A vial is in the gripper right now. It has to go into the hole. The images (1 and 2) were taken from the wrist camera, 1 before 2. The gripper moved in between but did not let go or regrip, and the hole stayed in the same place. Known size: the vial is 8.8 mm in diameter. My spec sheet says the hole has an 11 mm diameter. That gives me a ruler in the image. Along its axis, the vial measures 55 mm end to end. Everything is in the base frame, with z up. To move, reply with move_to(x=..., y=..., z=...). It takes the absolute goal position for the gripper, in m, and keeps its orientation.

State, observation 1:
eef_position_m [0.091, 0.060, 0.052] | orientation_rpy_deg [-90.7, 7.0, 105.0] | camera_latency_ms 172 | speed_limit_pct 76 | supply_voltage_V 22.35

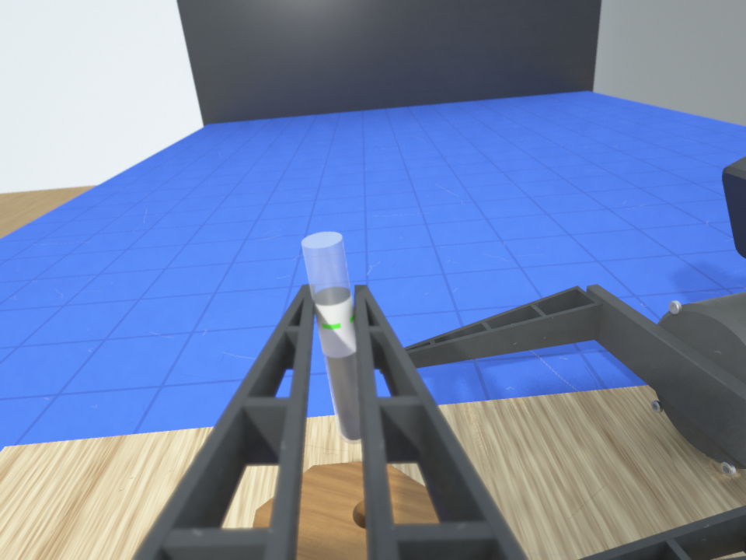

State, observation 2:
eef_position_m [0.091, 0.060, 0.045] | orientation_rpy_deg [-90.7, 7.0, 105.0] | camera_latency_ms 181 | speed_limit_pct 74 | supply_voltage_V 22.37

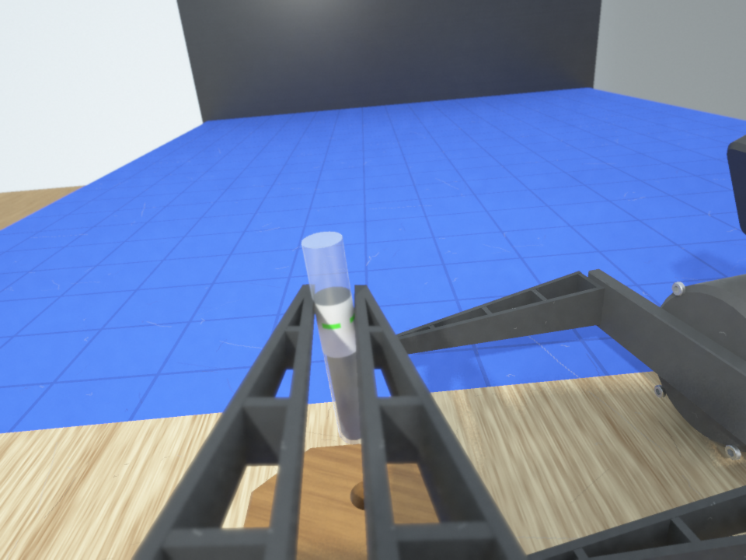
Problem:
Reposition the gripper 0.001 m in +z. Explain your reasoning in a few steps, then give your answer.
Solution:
Now at [0.091, 0.060, 0.045]
Move by [0.000, 0.000, 0.001]
x: 0.091 + 0.000 = 0.091
y: 0.060 + 0.000 = 0.060
z: 0.045 + 0.001 = 0.046
=> move_to(x=0.091, y=0.060, z=0.046)
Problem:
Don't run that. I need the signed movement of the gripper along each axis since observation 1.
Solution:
[0.000, 0.000, -0.007]
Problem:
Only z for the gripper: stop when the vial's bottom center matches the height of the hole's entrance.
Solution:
move_to(x=0.091, y=0.060, z=0.021)
